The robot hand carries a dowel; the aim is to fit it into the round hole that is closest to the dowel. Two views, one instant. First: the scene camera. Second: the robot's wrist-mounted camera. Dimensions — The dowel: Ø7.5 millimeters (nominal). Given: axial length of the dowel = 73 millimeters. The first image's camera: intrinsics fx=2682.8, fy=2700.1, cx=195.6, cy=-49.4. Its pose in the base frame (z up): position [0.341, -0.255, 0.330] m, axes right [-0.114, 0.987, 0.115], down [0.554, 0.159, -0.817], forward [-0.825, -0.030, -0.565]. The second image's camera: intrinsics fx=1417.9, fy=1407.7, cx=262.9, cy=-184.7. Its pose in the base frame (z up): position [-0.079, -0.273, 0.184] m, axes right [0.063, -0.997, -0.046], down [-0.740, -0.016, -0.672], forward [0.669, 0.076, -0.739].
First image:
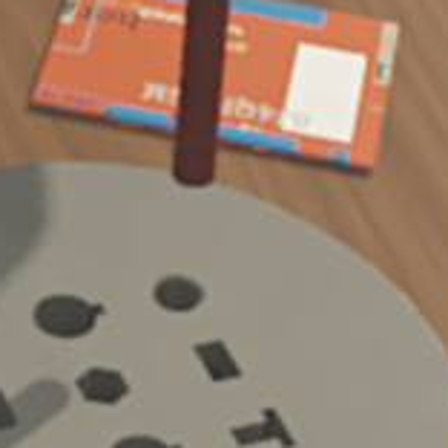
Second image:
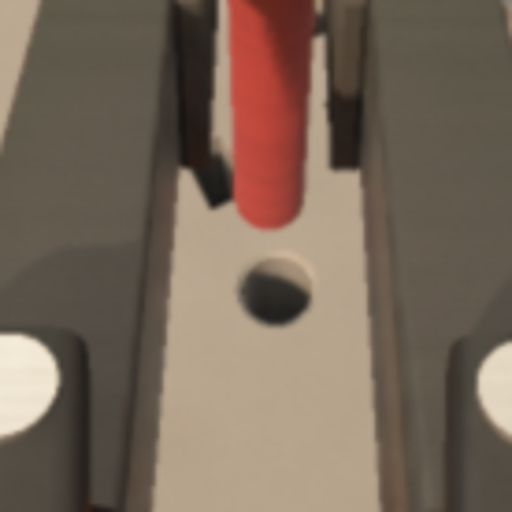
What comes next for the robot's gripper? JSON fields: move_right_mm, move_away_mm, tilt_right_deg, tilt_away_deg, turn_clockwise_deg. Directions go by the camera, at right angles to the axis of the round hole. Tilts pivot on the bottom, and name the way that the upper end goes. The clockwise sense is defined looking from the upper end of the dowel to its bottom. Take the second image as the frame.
{"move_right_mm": -0.1, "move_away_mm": 1.1, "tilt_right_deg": -2, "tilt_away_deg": 3, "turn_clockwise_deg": 0}
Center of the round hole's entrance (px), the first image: (177, 293)
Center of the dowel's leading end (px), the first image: (193, 175)
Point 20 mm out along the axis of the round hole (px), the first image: (190, 203)
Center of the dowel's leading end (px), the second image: (269, 196)
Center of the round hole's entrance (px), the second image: (276, 288)
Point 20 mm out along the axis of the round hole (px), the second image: (269, 210)
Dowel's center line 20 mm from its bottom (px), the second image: (270, 108)
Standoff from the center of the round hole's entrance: 25 mm
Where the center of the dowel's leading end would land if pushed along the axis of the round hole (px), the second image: (278, 296)
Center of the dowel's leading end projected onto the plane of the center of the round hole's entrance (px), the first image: (176, 288)
